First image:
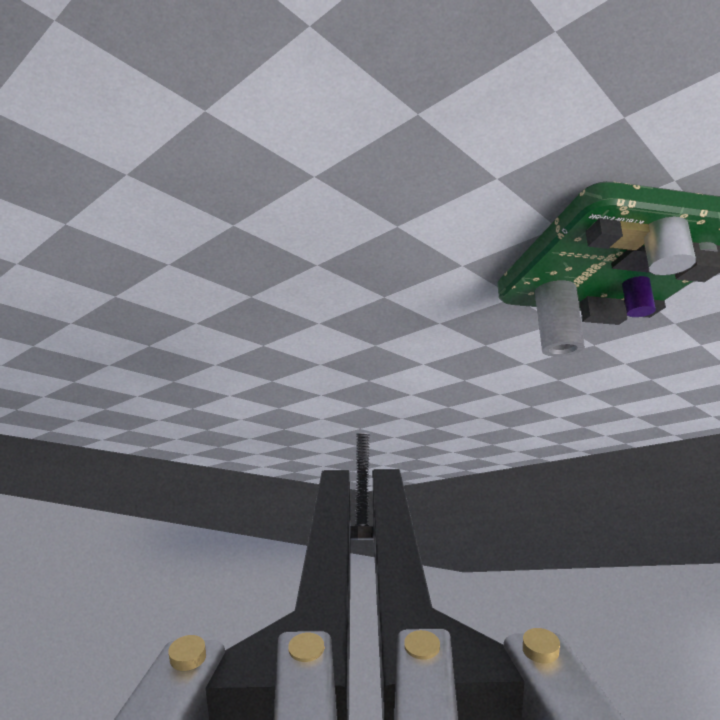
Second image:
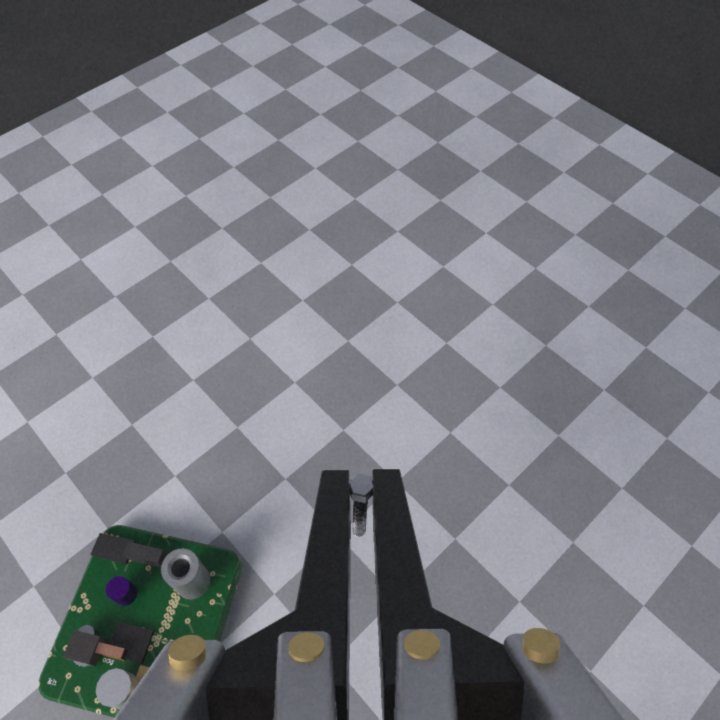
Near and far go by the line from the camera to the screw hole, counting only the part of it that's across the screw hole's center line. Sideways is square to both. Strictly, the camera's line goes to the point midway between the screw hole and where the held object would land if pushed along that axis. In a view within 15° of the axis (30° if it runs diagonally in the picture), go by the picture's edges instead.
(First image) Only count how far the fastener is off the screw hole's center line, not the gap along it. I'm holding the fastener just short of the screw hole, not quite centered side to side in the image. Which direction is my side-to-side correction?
Rightward.
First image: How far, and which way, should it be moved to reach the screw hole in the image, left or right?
43 mm right
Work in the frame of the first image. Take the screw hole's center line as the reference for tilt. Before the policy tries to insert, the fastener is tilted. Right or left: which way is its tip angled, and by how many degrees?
Right, 3 degrees
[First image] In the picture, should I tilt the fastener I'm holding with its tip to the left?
Yes
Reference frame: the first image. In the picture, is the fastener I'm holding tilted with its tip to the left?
No
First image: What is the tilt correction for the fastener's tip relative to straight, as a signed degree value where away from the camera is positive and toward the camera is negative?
+6°
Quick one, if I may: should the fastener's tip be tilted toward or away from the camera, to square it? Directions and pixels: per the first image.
Away
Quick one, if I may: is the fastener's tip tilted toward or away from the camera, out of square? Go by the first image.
Toward
